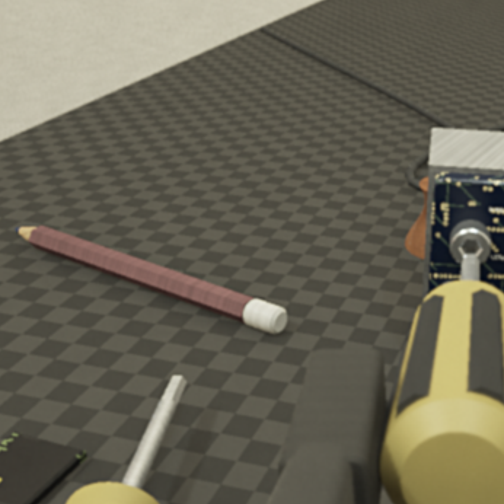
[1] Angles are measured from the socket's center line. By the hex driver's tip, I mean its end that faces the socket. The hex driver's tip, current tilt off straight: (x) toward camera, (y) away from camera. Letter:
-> y
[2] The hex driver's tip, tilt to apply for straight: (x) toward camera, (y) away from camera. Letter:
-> x
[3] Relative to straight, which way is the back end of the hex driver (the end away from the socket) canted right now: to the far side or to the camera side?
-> Camera side
